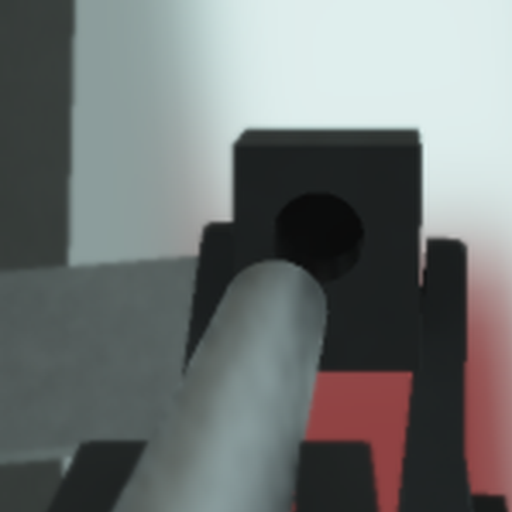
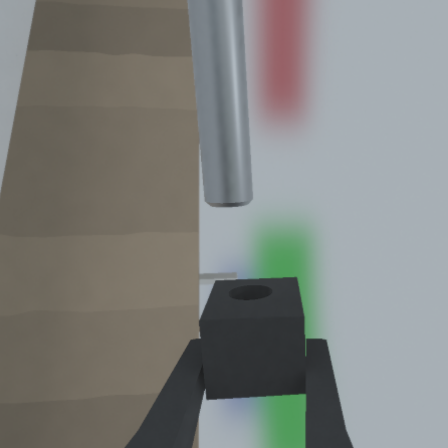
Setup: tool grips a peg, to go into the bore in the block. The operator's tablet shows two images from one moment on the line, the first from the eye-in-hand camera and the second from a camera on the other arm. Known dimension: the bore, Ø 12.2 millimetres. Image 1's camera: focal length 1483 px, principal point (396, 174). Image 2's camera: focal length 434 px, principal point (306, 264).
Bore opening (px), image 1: (318, 237)
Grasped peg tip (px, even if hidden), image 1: (275, 309)
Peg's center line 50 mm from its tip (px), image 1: (228, 448)
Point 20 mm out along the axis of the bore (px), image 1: (309, 268)
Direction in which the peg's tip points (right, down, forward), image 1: [0.00, -0.14, 0.99]
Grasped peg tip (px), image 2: (229, 204)
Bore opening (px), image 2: (250, 292)
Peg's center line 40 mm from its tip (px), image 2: (217, 26)
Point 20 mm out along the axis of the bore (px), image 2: (246, 220)
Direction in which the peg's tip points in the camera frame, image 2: [0.02, 0.96, 0.28]
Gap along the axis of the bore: 24.7 mm
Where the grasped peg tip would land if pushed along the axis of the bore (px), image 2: (235, 297)
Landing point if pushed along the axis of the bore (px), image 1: (290, 266)
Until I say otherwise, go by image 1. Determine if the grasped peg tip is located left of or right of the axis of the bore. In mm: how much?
Left, 3.7 mm
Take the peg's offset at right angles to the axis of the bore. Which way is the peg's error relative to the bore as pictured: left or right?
Left
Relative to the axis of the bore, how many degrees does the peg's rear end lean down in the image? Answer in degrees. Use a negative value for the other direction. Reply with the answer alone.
0
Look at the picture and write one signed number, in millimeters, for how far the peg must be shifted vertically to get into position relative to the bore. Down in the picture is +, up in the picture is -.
-3.9 mm
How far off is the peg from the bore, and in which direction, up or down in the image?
3.9 mm down
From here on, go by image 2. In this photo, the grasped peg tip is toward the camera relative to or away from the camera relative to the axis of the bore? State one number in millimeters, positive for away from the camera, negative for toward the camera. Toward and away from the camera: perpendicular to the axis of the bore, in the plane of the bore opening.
-3.5
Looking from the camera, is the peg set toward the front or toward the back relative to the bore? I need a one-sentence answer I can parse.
It is set toward the front.
